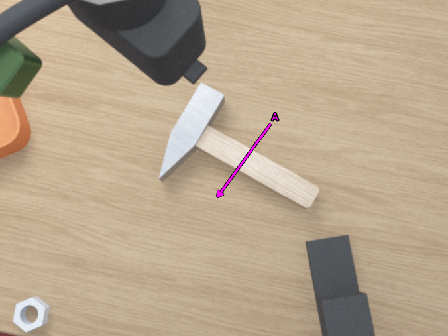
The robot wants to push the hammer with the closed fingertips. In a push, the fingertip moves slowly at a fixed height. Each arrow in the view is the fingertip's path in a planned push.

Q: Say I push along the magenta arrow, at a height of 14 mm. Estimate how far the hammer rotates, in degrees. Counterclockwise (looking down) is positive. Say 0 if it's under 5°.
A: -45
